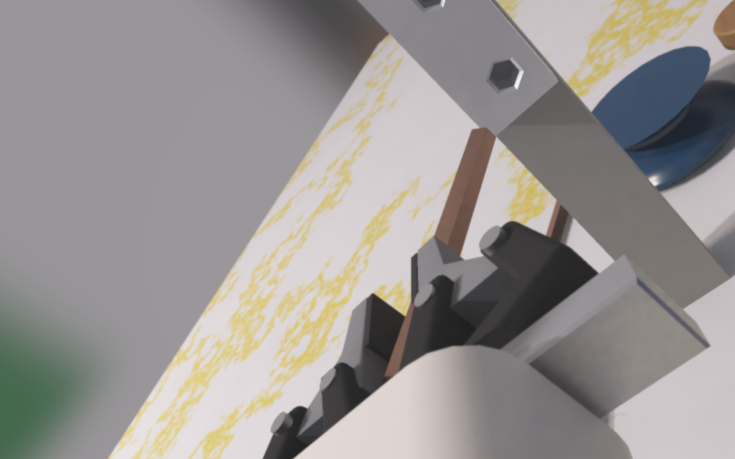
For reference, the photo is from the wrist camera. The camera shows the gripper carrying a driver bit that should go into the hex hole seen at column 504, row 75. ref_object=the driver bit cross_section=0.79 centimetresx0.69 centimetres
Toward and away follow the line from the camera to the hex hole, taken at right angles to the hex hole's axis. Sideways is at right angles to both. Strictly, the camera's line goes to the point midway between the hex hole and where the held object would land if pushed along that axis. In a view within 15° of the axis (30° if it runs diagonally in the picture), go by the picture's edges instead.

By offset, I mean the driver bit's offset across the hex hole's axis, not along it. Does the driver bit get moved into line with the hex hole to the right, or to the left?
right
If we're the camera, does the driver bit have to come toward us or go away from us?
toward us
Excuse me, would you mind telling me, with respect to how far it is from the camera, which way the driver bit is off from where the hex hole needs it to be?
Too far from the camera
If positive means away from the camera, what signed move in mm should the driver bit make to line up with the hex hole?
-10.4 mm
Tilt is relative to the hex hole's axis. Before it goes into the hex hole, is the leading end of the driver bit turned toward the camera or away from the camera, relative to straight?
toward
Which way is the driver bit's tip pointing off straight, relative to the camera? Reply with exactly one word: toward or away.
toward
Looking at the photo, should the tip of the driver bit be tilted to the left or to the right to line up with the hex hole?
To the left.
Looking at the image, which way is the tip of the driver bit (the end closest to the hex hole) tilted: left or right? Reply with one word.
right
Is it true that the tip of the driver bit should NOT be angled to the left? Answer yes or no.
no
